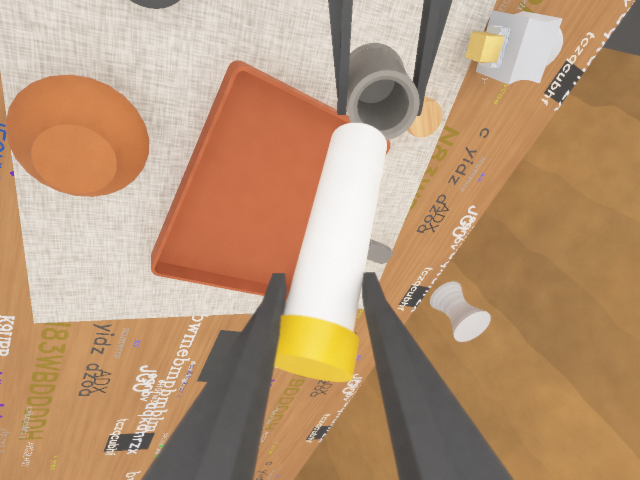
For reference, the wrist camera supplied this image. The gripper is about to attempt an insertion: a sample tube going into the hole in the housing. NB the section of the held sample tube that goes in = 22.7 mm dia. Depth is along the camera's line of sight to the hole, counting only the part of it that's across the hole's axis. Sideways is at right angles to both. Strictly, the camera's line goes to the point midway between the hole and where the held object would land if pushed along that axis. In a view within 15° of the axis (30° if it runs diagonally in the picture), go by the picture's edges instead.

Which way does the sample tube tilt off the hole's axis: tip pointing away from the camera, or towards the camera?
towards
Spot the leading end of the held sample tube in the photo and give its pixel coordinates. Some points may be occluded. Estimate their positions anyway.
(359,142)
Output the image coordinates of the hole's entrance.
(383,107)
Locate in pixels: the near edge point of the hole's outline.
(376,82)
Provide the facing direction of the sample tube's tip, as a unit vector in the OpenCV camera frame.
[0.21, -0.85, 0.48]
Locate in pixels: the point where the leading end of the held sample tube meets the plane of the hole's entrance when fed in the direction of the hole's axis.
(353,116)
